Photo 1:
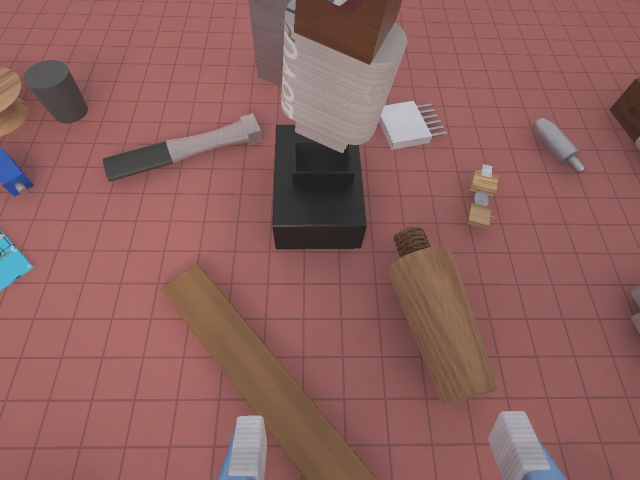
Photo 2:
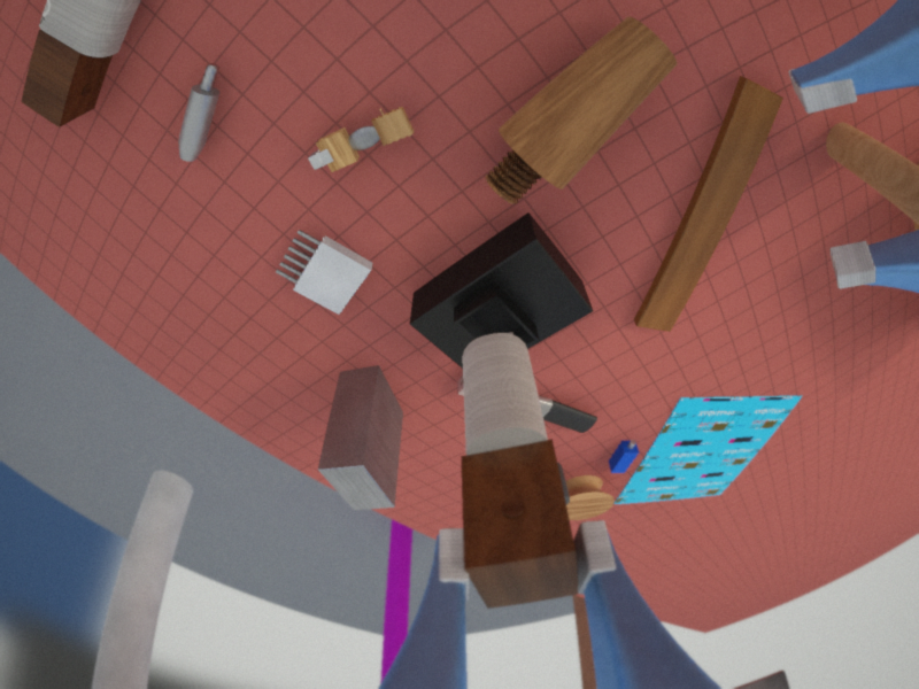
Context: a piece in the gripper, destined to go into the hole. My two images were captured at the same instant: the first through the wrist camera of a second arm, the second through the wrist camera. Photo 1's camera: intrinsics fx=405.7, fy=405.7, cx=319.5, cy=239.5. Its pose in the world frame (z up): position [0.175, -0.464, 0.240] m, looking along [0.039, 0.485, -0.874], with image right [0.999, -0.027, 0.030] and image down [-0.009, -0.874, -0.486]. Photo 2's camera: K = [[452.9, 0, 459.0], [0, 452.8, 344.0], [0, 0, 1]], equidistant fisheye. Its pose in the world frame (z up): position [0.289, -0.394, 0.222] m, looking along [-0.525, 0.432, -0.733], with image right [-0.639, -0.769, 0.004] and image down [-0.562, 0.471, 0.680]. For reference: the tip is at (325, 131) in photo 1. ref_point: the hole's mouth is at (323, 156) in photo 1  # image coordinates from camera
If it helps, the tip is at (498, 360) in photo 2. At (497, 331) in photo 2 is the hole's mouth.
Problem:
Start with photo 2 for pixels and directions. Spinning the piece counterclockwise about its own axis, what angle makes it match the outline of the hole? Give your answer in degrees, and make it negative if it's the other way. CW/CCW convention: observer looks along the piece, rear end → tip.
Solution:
26
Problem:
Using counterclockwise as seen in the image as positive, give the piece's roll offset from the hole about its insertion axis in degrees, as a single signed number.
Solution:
-26
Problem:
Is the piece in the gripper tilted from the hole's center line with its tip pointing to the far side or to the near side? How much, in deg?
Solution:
Far side, 7 degrees
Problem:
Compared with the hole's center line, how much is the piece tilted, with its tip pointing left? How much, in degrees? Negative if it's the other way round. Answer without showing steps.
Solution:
2
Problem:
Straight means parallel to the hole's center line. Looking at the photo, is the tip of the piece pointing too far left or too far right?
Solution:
It's pointing too far left.
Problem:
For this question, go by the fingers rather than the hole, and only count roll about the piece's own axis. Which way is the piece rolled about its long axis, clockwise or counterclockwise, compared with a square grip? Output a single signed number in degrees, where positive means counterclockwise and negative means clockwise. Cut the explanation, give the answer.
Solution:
14
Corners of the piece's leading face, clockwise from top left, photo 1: (309, 111), (353, 131), (341, 153), (296, 132)
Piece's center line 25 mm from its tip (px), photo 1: (333, 92)
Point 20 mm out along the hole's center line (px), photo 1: (324, 127)
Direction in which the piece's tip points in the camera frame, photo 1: [-0.12, 0.41, 0.91]
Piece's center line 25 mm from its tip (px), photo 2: (504, 405)
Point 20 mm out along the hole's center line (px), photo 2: (501, 366)
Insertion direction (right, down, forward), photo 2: [0.00, -0.68, 0.73]
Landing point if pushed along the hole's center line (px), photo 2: (495, 331)
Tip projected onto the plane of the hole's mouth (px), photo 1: (324, 155)
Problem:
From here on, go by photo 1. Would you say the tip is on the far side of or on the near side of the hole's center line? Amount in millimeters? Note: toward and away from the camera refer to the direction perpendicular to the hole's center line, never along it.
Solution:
Far side, 1 mm
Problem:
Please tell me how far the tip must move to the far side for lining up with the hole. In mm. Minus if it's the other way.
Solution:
-1
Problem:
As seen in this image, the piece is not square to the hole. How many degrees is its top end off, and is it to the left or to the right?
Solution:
5 degrees, to the right
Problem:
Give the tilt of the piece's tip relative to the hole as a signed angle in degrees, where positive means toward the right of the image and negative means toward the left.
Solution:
-5°
